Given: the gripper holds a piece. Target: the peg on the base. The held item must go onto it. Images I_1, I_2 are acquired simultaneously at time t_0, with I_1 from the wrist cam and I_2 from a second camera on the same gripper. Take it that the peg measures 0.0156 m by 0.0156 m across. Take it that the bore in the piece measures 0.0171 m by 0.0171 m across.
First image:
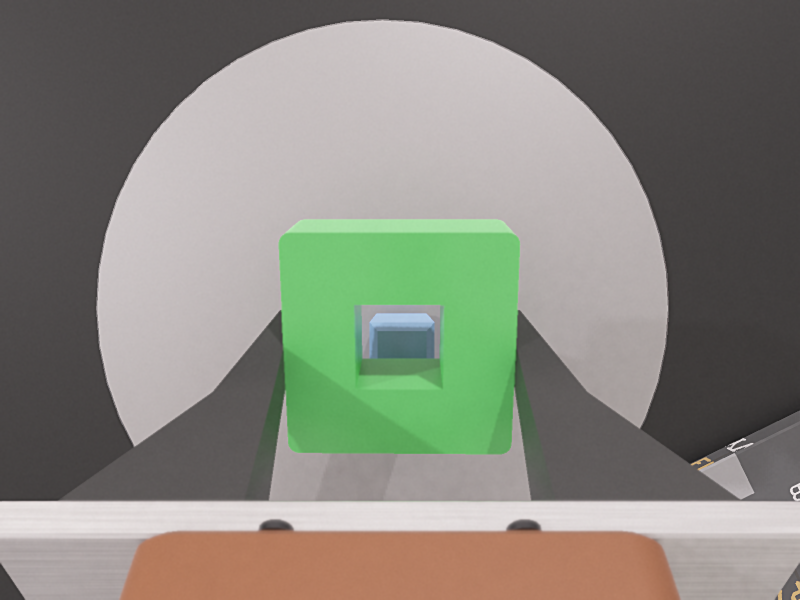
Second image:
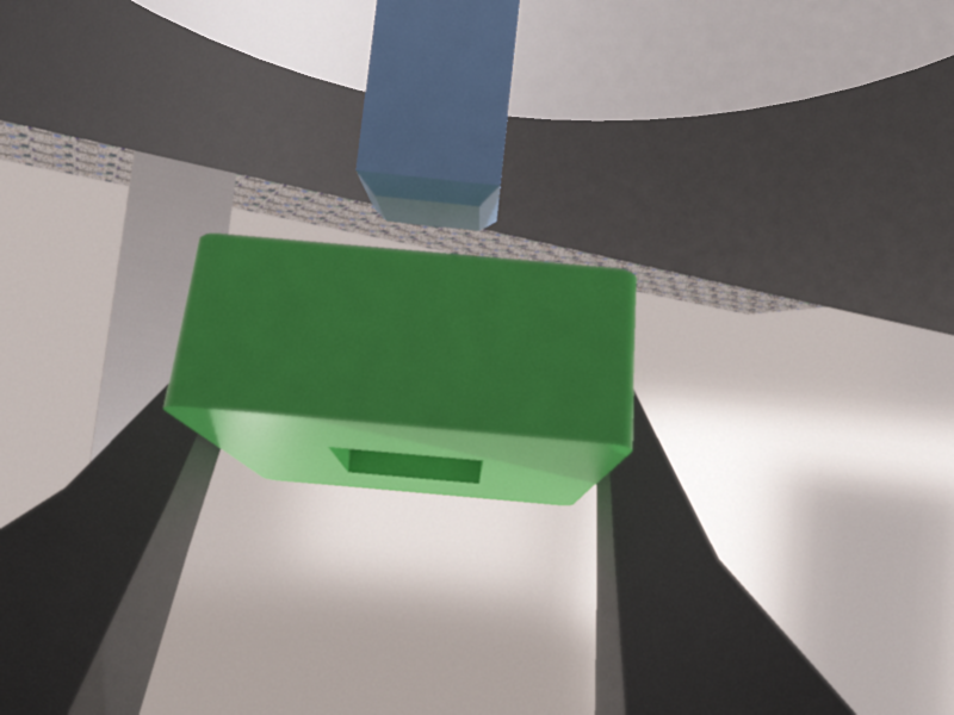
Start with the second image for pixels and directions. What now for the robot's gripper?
Swing the piece's tail end 13° farther from the camera, pivoting on its leading end. Move the piece 1 mm left and 9 mm closer to the camera. Then guide it straight on.

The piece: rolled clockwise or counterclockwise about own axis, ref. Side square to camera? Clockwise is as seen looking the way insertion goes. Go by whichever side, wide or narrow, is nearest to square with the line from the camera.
Counterclockwise
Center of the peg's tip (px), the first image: [402, 355]
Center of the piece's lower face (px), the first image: [400, 321]
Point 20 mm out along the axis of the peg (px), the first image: [402, 365]
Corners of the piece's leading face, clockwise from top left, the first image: [294, 219], [507, 219], [500, 416], [302, 415]
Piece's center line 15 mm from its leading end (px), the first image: [399, 343]
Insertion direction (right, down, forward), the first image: [0.00, -0.02, 1.00]
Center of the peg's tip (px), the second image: [430, 214]
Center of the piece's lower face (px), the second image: [425, 325]
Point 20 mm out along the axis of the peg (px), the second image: [410, 384]
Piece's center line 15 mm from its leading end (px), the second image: [412, 441]
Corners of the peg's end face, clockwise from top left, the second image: [374, 195], [479, 206], [479, 231], [386, 221]
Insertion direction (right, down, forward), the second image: [0.11, -0.99, 0.08]
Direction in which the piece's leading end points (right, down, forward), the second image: [0.08, -0.95, 0.30]
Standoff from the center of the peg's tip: 12 mm
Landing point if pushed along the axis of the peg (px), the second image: [436, 232]
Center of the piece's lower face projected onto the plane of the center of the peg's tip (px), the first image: [400, 318]
